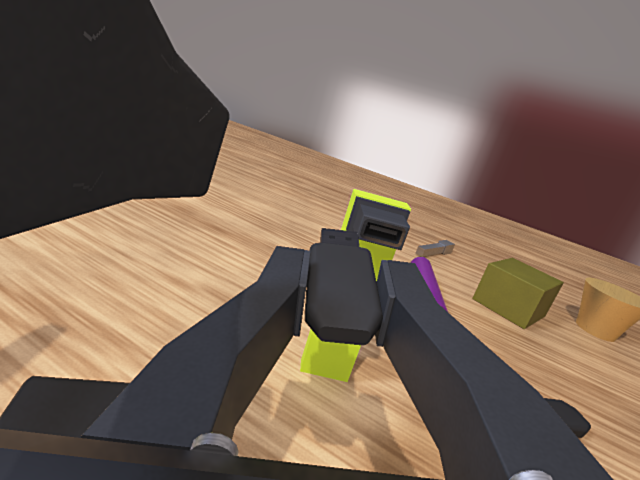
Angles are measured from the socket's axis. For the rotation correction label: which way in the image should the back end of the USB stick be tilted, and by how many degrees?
Right, 2°
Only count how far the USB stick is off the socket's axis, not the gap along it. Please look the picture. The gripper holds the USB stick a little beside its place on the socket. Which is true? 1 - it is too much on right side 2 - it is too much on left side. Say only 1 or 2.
2
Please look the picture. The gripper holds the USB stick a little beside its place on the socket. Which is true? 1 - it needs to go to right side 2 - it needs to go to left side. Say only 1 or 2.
1
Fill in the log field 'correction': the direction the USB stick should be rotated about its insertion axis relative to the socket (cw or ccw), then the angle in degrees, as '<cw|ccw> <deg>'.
cw 8
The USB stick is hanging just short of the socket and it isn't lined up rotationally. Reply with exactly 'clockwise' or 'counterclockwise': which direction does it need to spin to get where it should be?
clockwise
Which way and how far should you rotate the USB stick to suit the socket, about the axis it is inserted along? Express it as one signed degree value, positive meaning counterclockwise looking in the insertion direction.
-8°
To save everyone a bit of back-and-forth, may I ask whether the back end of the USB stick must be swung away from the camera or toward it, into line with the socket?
Toward
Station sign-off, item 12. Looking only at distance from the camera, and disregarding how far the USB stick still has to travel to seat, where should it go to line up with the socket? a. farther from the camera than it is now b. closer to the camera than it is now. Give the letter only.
a
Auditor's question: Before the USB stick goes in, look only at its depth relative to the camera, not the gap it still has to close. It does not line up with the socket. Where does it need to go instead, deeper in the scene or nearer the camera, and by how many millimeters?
Deeper in the scene, 4.1 mm
